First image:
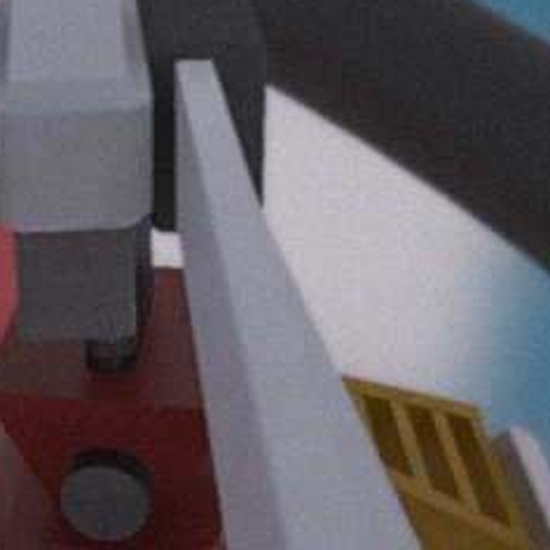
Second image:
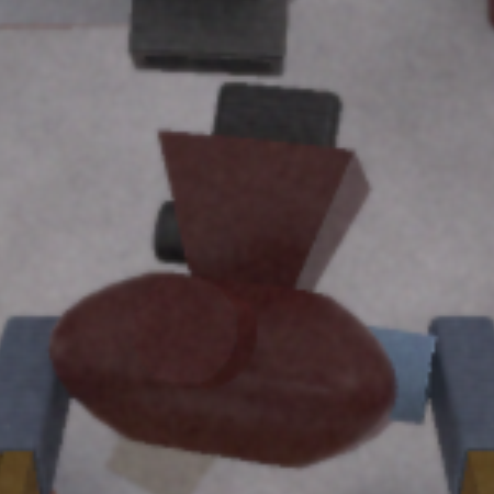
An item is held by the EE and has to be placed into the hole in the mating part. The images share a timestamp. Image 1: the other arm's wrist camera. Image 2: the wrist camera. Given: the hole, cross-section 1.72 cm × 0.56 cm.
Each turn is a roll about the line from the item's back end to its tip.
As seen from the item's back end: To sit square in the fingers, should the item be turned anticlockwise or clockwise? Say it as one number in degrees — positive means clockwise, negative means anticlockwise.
+12
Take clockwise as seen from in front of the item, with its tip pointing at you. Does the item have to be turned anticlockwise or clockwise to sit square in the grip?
Anticlockwise
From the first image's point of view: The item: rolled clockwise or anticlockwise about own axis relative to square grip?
Clockwise
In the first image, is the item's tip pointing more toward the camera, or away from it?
Toward
